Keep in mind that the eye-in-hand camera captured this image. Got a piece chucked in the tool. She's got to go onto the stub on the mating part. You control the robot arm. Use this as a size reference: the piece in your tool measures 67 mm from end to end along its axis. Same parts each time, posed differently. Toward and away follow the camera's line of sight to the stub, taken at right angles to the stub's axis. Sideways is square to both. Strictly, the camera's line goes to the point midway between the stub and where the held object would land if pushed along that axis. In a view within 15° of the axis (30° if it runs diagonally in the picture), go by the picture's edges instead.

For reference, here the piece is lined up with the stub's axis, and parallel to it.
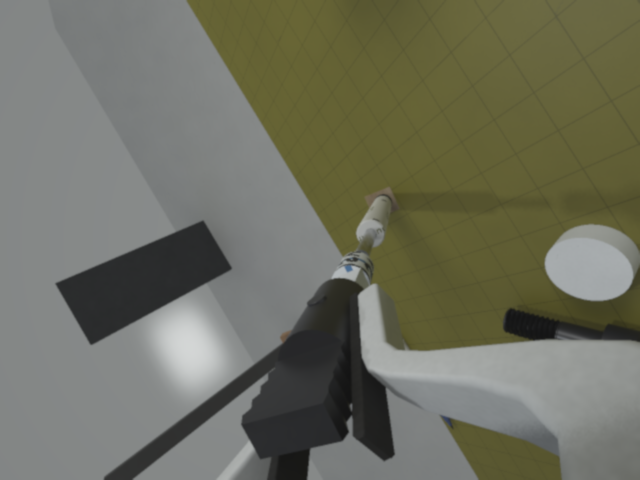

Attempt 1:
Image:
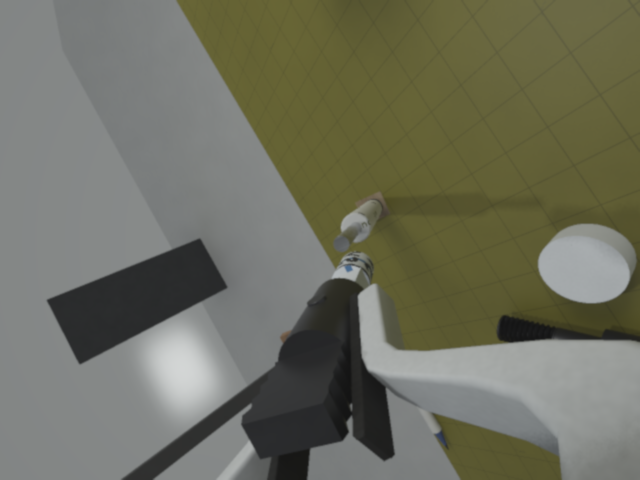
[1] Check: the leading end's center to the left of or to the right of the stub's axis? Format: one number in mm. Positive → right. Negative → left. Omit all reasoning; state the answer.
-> 5.7
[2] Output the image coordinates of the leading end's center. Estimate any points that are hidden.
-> (357, 267)
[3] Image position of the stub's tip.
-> (341, 244)

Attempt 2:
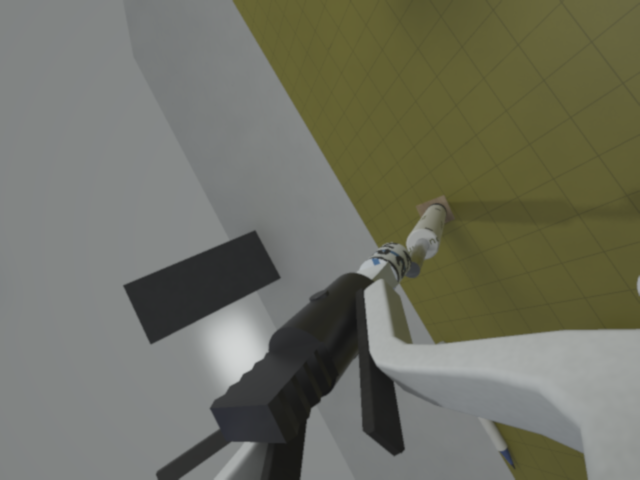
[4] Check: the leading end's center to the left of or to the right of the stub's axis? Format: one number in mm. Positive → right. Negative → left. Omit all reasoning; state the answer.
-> -6.0
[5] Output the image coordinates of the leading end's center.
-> (394, 259)
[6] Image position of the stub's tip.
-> (411, 269)

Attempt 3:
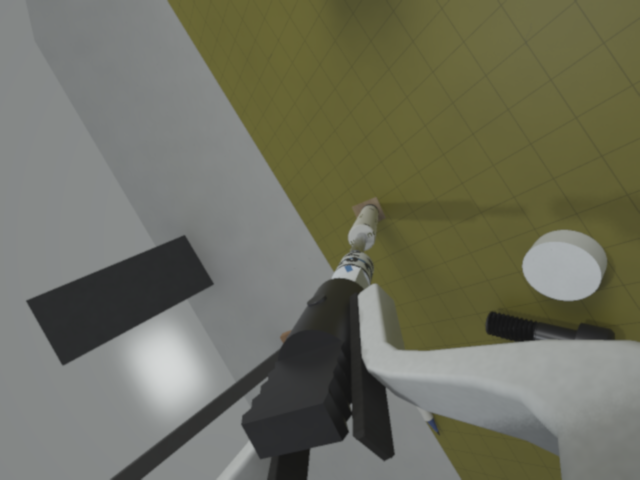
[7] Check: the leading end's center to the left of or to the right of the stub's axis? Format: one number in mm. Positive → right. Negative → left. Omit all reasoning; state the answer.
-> 1.9
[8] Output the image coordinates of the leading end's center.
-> (357, 267)
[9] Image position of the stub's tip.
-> (355, 256)

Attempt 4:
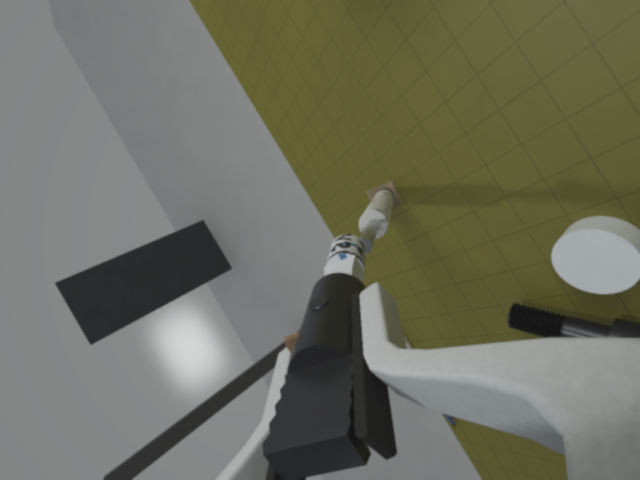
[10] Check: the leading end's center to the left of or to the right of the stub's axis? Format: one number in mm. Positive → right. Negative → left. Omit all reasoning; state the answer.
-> -4.1
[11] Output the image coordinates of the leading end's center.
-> (348, 249)
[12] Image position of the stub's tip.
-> (364, 246)

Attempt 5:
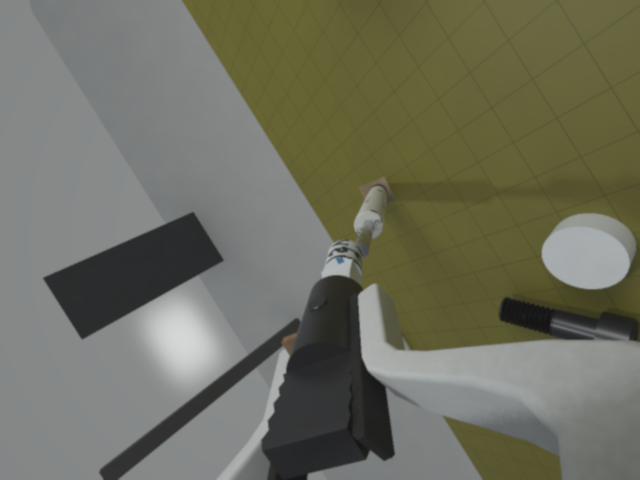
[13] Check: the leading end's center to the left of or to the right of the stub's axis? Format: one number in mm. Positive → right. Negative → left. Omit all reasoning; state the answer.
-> -4.3
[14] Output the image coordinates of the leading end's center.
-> (345, 255)
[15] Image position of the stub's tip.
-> (361, 250)
